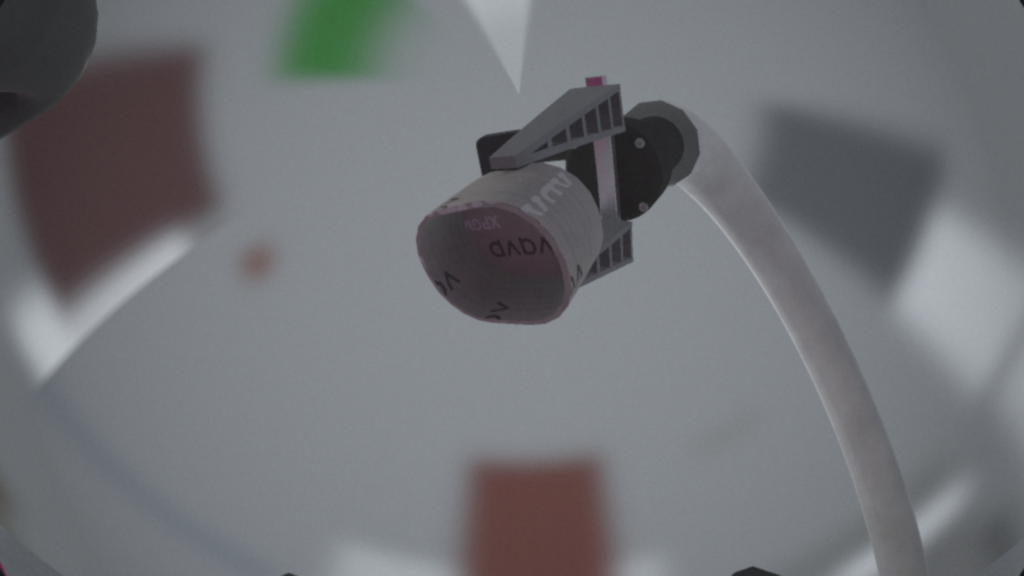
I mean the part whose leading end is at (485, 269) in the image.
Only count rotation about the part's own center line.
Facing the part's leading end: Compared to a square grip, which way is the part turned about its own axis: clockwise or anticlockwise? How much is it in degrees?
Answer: Anticlockwise, 9°

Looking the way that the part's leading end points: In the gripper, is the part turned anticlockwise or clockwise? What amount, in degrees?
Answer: Clockwise, 9°

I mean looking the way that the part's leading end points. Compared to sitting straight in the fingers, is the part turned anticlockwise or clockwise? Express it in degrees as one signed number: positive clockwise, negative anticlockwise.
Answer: +9

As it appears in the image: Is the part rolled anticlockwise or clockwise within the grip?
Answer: Anticlockwise
